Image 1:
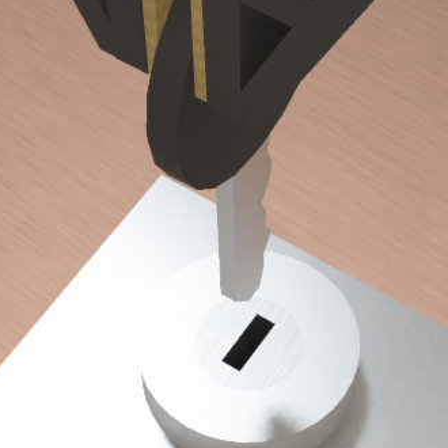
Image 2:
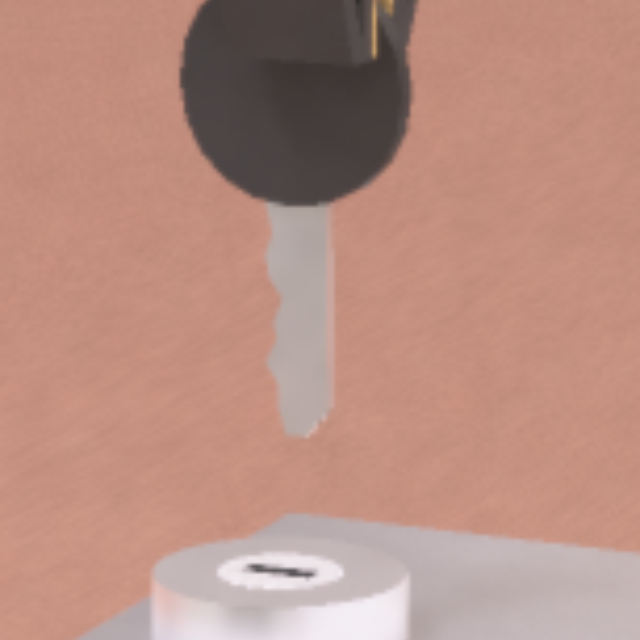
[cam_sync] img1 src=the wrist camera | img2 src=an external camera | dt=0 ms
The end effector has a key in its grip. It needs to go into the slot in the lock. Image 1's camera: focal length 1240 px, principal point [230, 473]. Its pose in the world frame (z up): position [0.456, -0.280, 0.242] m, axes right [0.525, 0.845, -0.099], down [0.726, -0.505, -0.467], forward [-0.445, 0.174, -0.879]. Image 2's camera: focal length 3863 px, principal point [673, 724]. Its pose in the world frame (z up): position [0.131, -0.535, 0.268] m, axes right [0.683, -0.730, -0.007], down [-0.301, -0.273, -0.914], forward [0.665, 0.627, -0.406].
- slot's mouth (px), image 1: [248, 342]
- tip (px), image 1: [246, 289]
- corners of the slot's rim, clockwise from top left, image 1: [256, 313], [275, 324], [239, 372], [220, 361]
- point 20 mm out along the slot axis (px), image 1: [249, 245]
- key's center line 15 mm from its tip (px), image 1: [245, 204]
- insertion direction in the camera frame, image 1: [0.01, 0.42, 0.91]
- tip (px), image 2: [299, 433]
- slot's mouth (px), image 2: [280, 571]
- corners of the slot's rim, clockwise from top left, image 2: [240, 570], [251, 563], [319, 572], [309, 578]
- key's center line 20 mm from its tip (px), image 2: [297, 244]
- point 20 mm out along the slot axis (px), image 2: [279, 385]
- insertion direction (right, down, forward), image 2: [-0.03, 0.95, 0.31]
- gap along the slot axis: 1.5 cm
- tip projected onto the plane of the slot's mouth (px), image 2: [300, 571]
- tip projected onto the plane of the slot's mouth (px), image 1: [246, 357]
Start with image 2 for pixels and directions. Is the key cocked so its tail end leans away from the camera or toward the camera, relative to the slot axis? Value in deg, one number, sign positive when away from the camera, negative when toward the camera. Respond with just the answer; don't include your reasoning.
-1
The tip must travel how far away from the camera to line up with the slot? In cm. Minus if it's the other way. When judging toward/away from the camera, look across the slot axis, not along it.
0.0
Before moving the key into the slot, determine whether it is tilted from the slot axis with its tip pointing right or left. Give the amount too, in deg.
0°
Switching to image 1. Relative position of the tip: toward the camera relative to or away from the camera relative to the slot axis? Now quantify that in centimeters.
0.2 cm toward
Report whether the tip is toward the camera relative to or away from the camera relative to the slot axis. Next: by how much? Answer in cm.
0.2 cm toward
